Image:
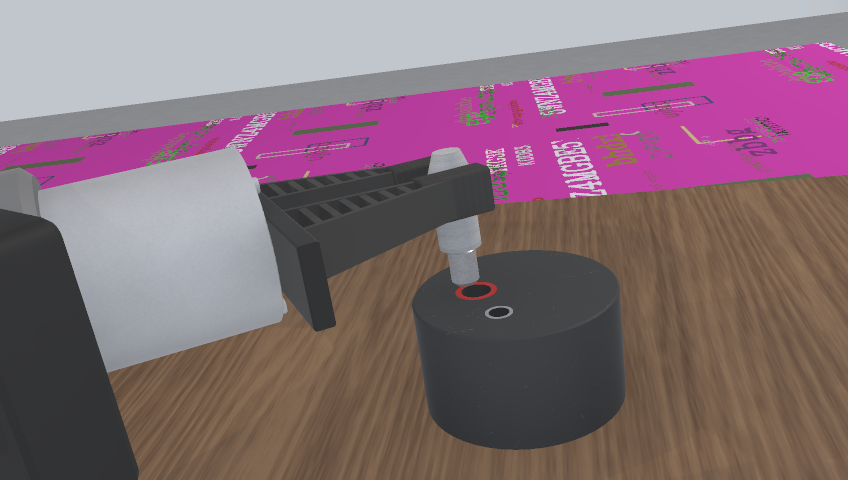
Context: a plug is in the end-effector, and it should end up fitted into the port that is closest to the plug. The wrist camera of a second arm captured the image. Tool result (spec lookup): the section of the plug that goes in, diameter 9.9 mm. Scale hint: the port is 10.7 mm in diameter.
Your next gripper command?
Tilt the plug's tail end 3° to the near side, pivoting on its tip. Move the plug 3.1 mm right and 2.0 mm to the near side. Then push it straight in.
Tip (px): (466,282)
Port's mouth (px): (476,290)
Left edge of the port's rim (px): (461,292)
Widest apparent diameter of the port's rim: 30 px
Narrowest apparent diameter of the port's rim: 13 px
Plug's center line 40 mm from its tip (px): (449,174)
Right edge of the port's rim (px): (491,288)
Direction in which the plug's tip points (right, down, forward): [0.16, 0.94, 0.30]
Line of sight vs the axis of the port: 65°
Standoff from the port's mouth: 2.6 mm
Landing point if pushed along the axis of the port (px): (467,289)
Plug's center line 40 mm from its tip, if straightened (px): (452,175)
